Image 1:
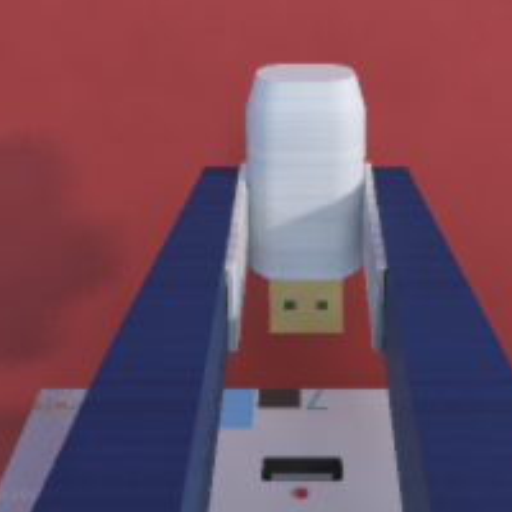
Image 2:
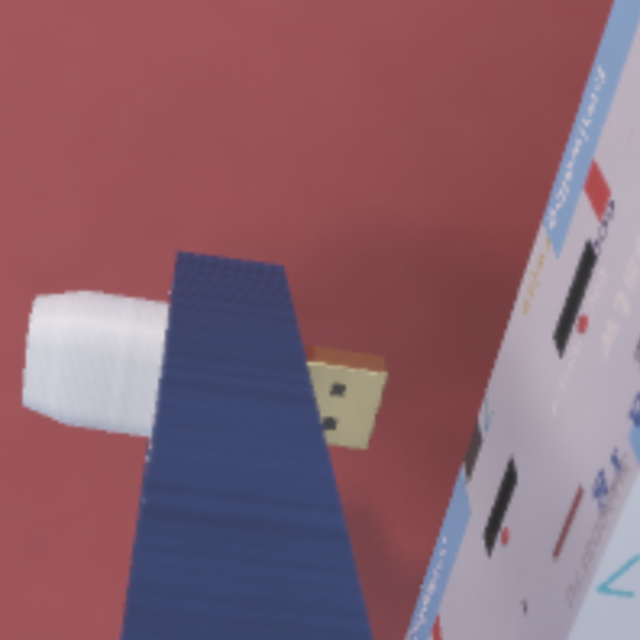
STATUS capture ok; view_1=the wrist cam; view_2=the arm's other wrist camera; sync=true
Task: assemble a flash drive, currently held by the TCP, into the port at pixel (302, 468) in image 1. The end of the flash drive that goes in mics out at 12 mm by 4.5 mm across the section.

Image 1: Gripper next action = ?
Shift the flash drive 0.06 cm left and 1.77 cm toward the camera. Then guide it straight in.
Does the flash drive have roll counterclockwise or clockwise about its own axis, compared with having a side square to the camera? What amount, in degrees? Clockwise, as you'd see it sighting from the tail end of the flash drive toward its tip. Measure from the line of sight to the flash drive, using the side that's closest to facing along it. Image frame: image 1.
0°
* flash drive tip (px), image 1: (305, 326)
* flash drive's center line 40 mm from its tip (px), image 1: (305, 103)
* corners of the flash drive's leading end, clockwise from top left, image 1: (270, 319), (340, 319), (341, 334), (269, 334)
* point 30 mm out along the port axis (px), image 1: (301, 300)
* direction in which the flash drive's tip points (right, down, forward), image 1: [0.00, 0.94, 0.33]
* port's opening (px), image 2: (500, 507)
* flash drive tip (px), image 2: (376, 403)
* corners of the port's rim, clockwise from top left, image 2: (511, 452), (518, 478), (488, 561), (482, 534)
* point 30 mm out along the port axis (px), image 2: (250, 470)
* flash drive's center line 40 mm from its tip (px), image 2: (69, 357)
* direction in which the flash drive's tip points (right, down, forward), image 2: [0.99, 0.15, 0.04]
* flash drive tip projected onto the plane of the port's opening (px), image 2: (481, 419)
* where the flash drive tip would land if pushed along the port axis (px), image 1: (305, 395)
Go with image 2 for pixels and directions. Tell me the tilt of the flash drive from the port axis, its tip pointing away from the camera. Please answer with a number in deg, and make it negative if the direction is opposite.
0
